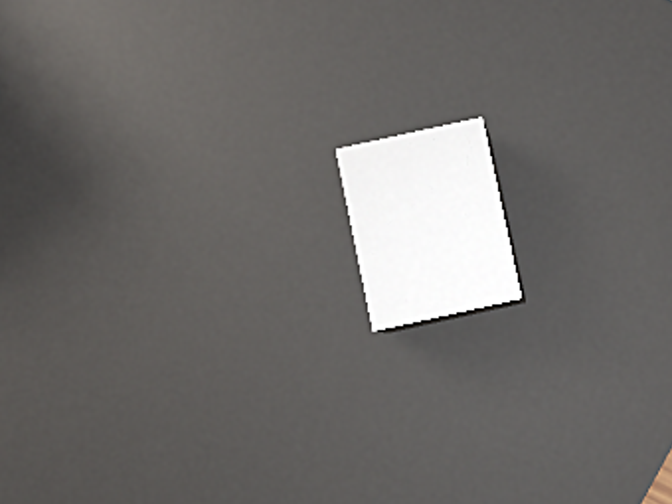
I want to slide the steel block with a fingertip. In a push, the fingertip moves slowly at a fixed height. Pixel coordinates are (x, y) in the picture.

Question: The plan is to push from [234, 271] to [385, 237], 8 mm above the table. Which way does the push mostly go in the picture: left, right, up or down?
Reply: right

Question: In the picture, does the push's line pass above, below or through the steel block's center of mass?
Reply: Through it

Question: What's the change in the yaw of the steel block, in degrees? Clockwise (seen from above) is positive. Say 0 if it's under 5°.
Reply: 0
